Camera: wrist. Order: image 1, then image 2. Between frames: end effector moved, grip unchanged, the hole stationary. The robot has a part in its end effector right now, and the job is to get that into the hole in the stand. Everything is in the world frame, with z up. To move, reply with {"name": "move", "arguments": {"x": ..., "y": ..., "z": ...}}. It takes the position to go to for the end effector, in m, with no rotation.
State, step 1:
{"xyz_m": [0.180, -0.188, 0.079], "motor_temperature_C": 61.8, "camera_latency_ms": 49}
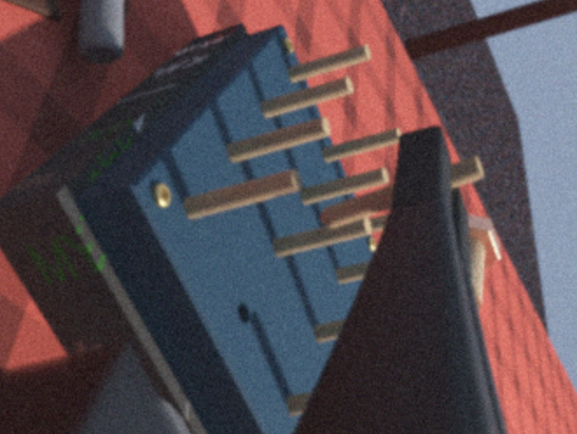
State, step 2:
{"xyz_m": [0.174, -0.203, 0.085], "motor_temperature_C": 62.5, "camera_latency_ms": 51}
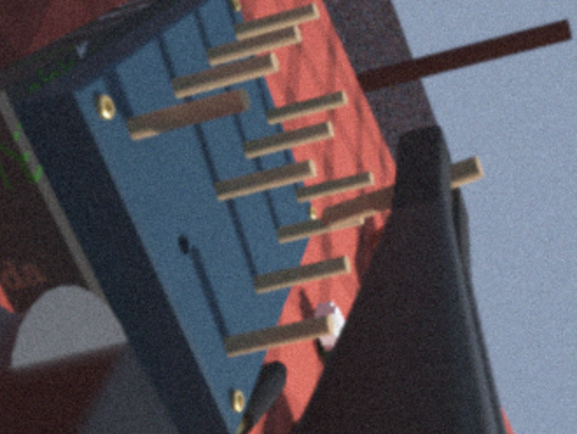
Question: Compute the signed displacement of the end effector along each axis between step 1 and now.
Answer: [-0.006, -0.015, 0.006]
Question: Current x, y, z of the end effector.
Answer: [0.174, -0.203, 0.085]
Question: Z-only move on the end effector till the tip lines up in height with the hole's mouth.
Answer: {"name": "move", "arguments": {"x": 0.174, "y": -0.203, "z": 0.054}}
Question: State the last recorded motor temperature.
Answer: 62.5 C
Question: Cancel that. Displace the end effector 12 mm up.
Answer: {"name": "move", "arguments": {"x": 0.174, "y": -0.203, "z": 0.097}}
